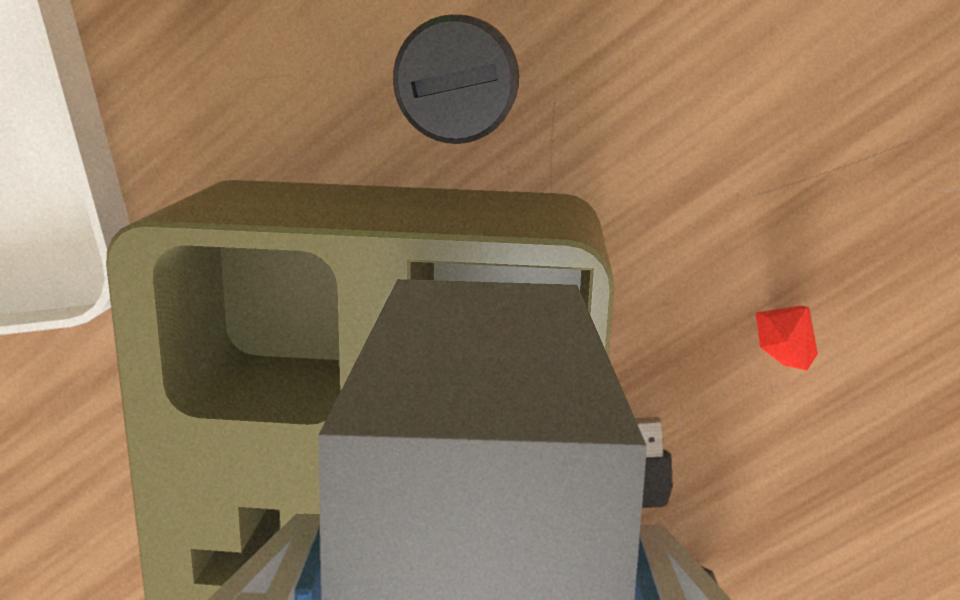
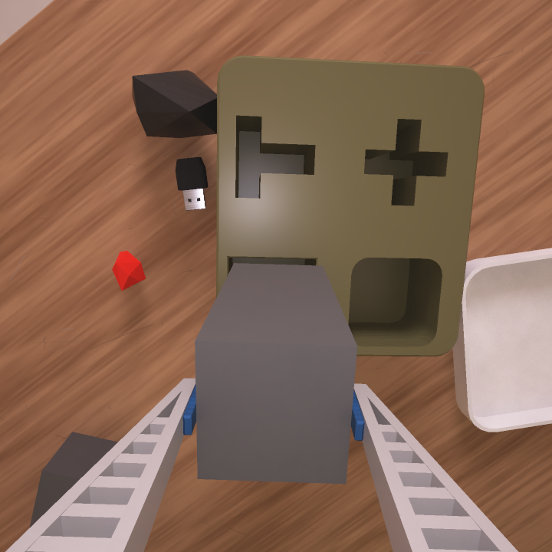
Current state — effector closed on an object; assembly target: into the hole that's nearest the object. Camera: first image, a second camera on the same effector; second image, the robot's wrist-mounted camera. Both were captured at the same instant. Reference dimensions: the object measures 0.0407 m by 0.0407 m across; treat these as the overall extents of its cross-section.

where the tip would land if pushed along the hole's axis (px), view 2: (275, 301)
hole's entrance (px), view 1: (496, 351)
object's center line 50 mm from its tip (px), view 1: (481, 457)
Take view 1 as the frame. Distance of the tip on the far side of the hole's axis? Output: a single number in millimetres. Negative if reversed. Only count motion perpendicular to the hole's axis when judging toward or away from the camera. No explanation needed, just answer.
0.4
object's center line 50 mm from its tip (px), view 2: (275, 351)
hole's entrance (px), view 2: (271, 301)
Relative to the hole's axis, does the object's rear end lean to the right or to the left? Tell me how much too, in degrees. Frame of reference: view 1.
right, 3 degrees
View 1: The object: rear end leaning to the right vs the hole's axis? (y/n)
yes
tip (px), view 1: (484, 367)
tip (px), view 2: (277, 306)
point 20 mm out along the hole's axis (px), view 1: (491, 383)
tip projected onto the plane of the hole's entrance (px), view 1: (487, 350)
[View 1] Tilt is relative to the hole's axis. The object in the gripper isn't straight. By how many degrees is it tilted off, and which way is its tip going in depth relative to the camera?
5°, tip away from the camera
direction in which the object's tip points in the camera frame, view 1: [0.01, -0.25, 0.97]
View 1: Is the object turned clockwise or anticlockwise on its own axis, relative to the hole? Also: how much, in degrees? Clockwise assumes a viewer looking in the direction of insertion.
0 degrees
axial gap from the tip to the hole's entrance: 10.6 mm
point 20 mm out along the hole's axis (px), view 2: (273, 312)
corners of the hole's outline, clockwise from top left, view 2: (228, 257), (316, 259), (312, 343), (227, 342)
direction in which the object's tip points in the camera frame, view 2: [0.01, -0.25, 0.97]
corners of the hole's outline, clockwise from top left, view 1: (410, 262), (590, 271), (579, 435), (409, 425)
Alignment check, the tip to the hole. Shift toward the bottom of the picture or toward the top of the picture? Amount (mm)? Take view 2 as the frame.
0.0 mm
